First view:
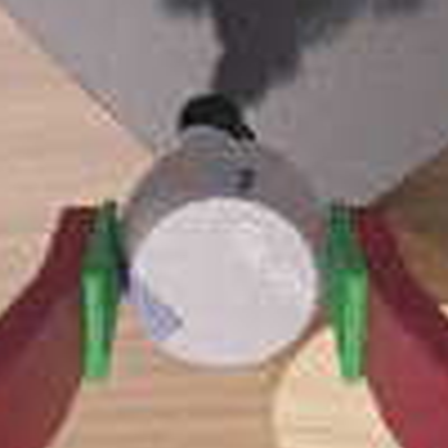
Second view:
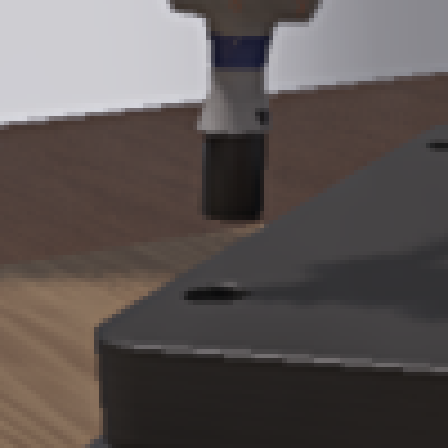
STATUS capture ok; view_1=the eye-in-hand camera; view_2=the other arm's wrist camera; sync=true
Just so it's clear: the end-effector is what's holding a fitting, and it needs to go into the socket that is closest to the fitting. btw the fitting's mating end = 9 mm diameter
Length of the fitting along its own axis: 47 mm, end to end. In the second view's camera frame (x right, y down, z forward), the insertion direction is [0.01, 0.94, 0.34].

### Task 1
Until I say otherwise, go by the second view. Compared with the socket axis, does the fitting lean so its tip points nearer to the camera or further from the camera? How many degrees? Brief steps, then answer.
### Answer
If it were straight, the fitting would be seen about 77° from end-on
It's seen about 81° from end-on
Its tail end leans 81 - 77 = 4° further from the camera, so its tip points nearer to the camera
Final answer: 4 deg nearer

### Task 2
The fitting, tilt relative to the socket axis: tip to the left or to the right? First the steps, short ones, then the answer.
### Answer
Tip at [231, 216]
20 mm back along its center line: [238, 76]
If it were straight, that would be at [223, 76]
The difference has a component of 15.2 px to the right
At about 7.17 px/mm, that's 15.2 / 7.17 = 2.1 mm
Its tail end leans asin(2.1 / 20) = 6° that way, so its tip points to the left
Final answer: Left

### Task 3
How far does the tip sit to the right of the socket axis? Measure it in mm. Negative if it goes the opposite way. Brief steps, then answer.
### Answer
Tip at [231, 216], socket at [217, 293]
Gap along the axis ≈ 11.5 mm
Pushed straight in, it lands at [235, 294]
Its miss has a component of 18.4 px to the right
Scale that way ≈ 6.92 px/mm
Offset = 18.4 / 6.92 = 2.7 mm
Final answer: 2.7
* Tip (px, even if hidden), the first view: [224, 144]
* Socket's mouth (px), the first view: [210, 124]
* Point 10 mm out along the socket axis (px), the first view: [210, 153]
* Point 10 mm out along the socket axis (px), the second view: [213, 226]
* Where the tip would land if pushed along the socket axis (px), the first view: [223, 112]
